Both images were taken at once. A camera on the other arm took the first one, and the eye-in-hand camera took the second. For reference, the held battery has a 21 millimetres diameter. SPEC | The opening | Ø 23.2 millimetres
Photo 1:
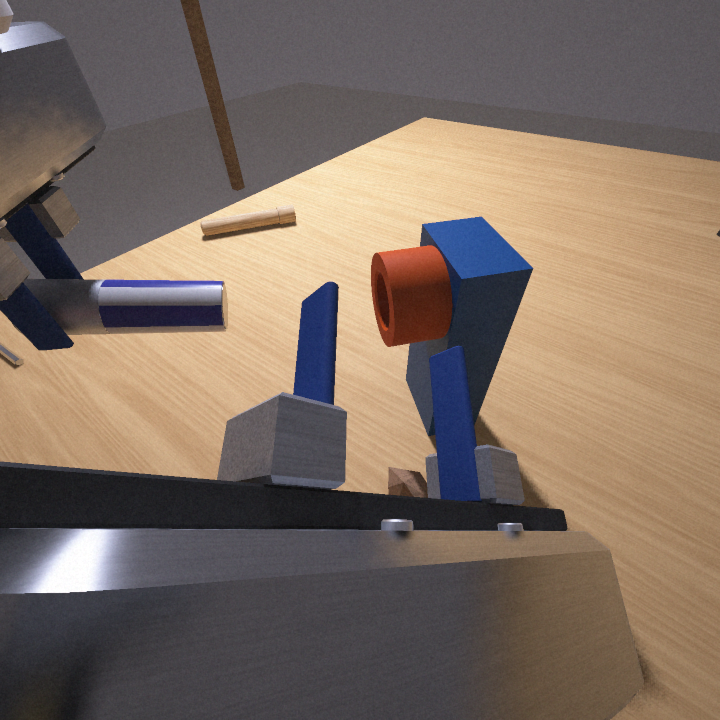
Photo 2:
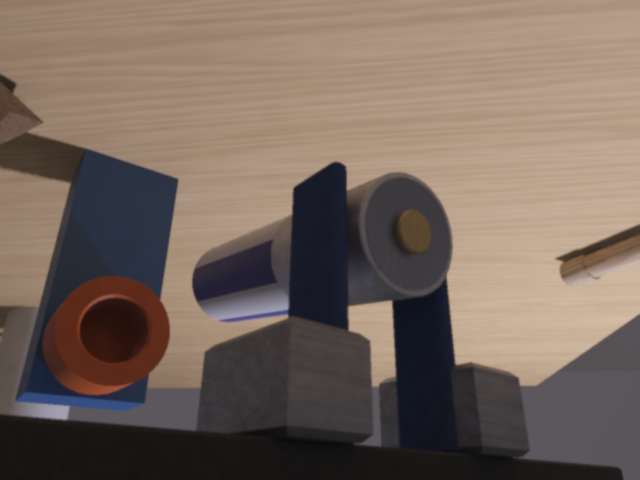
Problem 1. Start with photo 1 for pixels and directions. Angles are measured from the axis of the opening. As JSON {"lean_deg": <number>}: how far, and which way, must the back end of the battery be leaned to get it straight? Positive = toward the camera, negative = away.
{"lean_deg": -6}

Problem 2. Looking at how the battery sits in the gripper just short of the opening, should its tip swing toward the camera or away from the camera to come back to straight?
Its tip should swing 6° toward the camera.

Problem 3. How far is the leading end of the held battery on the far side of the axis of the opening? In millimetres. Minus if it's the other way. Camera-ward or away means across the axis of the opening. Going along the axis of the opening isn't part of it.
9.9

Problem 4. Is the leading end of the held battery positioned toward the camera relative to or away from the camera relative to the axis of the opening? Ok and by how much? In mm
Away, 9.9 mm
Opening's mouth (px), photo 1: (381, 300)
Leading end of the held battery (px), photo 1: (225, 306)
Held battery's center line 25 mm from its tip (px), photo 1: (159, 306)
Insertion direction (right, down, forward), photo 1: [0.98, -0.17, 0.12]
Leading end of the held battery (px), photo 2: (228, 283)
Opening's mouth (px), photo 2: (116, 329)
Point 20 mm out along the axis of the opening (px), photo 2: (133, 315)
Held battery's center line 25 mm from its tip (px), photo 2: (274, 270)
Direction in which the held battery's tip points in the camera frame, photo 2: [-0.57, 0.18, 0.80]
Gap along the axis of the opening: 63.9 mm
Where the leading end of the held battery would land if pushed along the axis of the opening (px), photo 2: (150, 334)
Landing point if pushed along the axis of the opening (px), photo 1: (374, 284)

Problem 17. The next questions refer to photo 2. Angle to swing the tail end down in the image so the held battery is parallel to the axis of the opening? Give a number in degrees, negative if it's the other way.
-10
